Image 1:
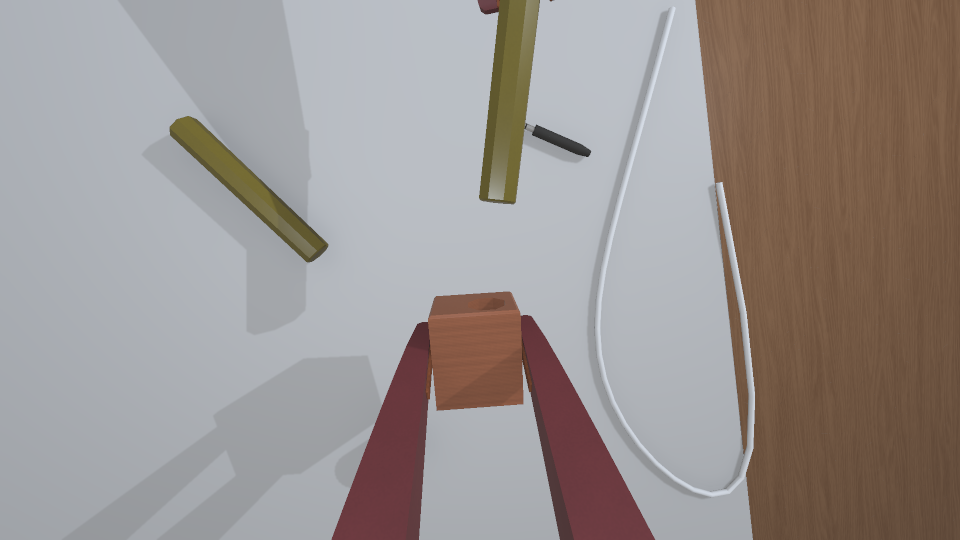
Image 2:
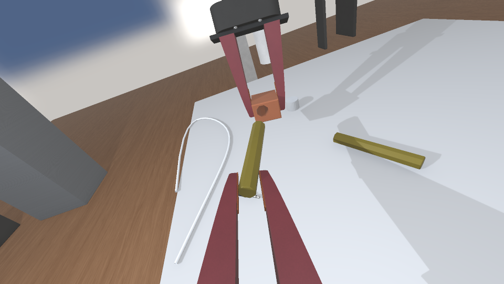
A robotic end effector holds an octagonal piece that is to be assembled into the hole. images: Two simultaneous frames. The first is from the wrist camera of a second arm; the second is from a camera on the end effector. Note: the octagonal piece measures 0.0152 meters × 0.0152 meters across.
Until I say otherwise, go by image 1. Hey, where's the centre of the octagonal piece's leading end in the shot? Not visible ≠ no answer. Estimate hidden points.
[497, 202]
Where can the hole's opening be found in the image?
[486, 303]
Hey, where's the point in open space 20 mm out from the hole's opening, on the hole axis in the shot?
[484, 261]
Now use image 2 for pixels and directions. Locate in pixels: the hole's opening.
[262, 111]
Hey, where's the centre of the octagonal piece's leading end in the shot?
[259, 125]
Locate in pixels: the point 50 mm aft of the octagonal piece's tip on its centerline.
[254, 152]
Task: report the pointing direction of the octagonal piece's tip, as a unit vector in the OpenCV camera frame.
[0.13, -0.63, 0.76]
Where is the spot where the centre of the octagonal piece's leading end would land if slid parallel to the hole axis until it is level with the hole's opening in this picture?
[257, 111]
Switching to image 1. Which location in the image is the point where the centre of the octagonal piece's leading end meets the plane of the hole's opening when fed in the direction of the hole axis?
[502, 303]
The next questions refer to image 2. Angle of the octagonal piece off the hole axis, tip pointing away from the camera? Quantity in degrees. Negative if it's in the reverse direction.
-5
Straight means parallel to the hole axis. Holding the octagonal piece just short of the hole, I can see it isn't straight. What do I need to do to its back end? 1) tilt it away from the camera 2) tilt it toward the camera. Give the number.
2
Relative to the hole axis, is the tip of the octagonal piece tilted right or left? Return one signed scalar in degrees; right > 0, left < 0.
+9
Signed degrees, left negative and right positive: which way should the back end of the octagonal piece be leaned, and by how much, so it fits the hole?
+9°
